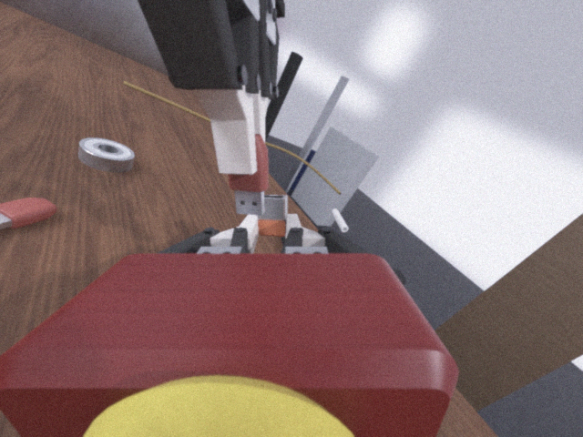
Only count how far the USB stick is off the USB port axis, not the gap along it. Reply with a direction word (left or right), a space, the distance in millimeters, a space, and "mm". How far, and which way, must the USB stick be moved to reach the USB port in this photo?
right 11.4 mm

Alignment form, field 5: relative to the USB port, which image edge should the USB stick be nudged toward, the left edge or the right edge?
Right edge

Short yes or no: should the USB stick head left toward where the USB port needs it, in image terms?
No

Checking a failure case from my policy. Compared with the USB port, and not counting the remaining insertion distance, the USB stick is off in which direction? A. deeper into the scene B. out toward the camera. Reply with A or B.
B

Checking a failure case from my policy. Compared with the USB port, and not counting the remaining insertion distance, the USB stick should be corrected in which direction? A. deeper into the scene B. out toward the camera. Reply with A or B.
A

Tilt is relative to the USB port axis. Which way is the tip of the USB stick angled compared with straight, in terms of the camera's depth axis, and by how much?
Away from the camera, 9°
